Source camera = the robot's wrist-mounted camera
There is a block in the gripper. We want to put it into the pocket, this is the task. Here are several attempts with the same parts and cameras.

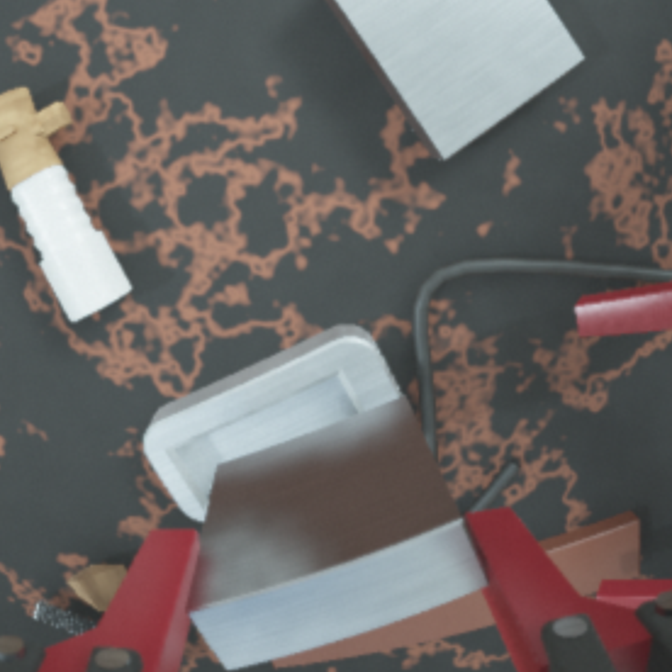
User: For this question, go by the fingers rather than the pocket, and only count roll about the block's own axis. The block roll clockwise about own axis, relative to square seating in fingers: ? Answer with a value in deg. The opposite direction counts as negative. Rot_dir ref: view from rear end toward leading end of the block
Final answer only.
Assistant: -19
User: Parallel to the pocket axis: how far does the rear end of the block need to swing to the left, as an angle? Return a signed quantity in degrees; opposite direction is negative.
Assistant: 0
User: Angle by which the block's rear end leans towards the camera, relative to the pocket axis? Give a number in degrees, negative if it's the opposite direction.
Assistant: 0
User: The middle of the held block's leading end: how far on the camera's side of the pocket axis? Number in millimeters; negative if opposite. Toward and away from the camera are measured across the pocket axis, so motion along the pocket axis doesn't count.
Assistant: 7
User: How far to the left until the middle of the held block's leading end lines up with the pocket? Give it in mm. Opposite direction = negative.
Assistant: 13
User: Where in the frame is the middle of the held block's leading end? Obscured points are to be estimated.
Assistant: [322, 457]

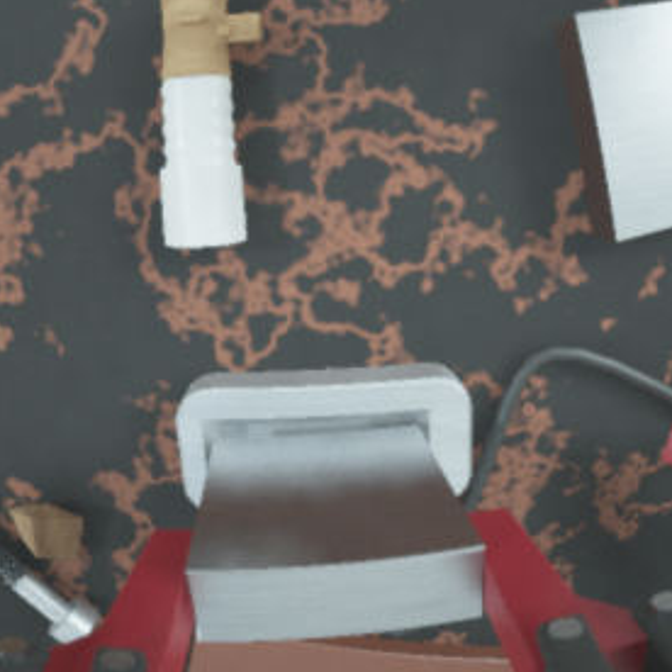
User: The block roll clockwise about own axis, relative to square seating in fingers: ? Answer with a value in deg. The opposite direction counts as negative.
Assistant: 0
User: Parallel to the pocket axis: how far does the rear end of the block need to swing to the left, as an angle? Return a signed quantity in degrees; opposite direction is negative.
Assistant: 2
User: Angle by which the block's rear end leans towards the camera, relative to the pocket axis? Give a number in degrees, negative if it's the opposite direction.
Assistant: 0
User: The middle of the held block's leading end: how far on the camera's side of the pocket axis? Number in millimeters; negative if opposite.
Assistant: 0
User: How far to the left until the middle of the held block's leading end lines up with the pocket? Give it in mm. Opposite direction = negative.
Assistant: 0
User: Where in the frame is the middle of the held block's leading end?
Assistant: [318, 462]

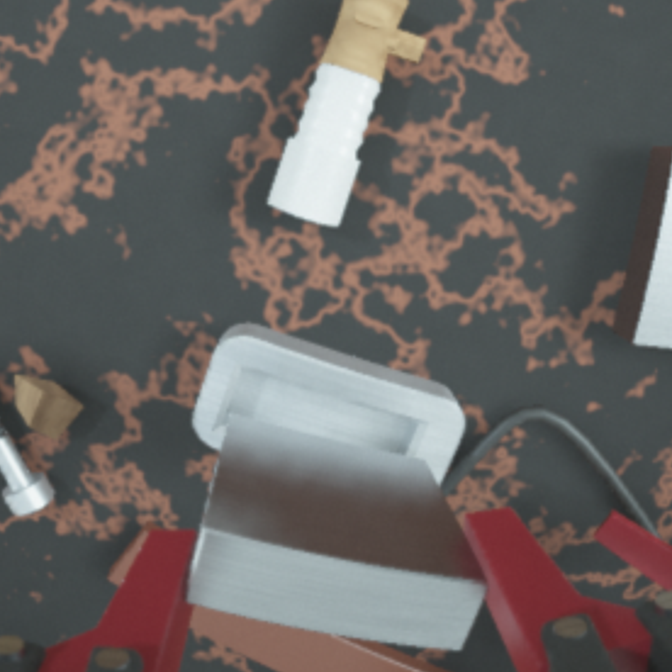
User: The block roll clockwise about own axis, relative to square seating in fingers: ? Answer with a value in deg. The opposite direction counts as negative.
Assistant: 20
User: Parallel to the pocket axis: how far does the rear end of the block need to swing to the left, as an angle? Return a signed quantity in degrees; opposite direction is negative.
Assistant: 3
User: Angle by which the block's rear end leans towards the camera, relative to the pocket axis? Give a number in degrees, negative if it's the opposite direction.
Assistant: 4
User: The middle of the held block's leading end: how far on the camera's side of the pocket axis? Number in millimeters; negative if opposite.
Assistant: 0
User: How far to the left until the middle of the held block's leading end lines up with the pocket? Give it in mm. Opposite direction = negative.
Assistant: 0
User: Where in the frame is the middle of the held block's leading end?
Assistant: [320, 466]

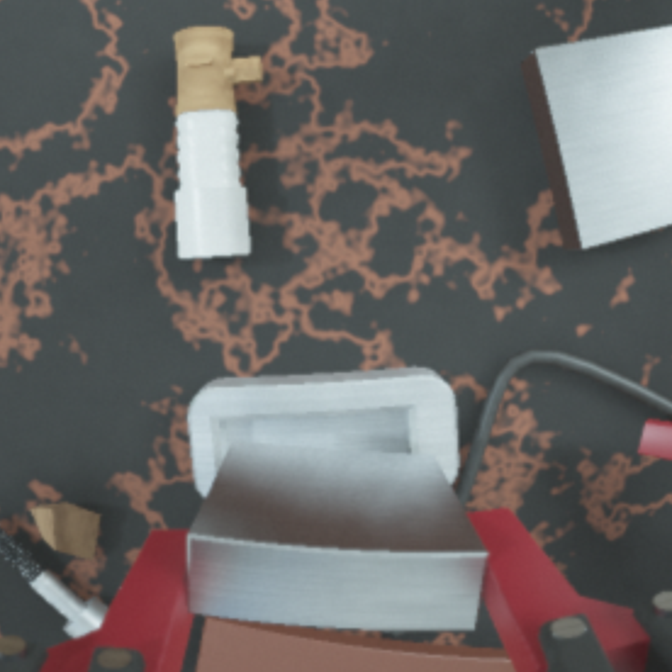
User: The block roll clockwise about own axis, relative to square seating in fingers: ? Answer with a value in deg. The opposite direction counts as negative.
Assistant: 8
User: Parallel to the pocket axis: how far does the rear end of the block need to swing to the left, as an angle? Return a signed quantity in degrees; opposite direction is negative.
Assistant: 0
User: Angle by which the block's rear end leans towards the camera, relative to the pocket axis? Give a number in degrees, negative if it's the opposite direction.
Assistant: 0
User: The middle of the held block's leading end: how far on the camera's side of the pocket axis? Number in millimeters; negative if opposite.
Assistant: -2
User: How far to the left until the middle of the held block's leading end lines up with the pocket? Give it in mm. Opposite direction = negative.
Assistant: 4
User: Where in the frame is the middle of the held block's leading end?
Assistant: [331, 478]

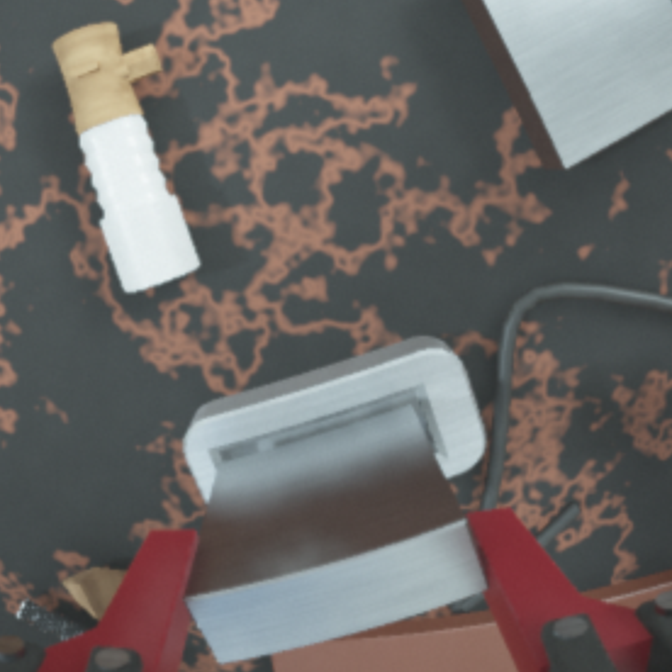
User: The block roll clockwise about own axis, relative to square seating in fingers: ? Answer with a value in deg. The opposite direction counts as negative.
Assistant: -15
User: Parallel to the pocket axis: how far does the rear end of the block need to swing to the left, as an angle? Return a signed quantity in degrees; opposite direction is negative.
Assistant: 0
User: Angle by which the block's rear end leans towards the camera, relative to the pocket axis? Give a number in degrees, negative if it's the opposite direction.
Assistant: 0
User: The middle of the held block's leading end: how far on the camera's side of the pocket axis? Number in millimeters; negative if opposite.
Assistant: 0
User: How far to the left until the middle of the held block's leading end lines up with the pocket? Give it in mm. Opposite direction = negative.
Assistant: -1
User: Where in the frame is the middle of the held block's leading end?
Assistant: [324, 462]

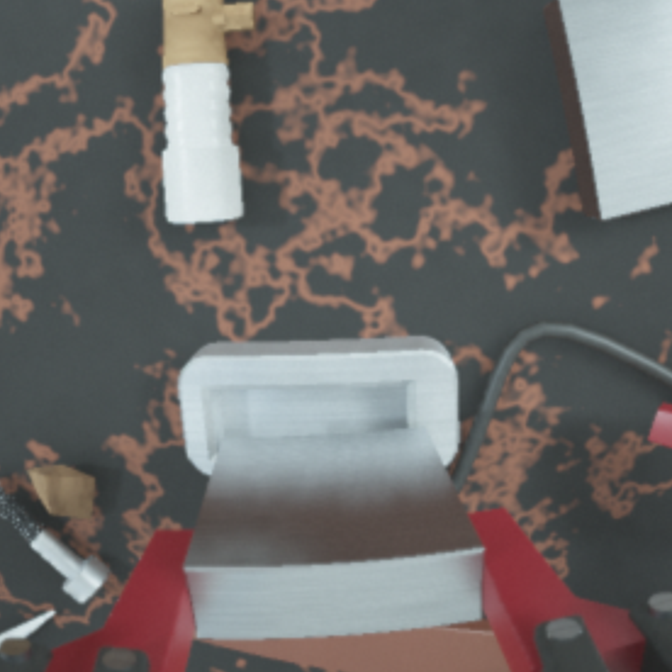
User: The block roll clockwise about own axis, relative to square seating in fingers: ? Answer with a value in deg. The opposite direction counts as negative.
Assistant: 0
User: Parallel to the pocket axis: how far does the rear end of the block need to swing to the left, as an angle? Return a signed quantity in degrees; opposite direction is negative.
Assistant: 4
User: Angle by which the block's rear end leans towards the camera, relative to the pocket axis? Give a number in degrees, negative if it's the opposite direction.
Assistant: 2
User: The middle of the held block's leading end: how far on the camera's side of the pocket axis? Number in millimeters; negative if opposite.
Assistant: -4
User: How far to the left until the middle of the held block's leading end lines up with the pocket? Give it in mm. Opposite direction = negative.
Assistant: 5
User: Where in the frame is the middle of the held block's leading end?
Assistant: [326, 462]
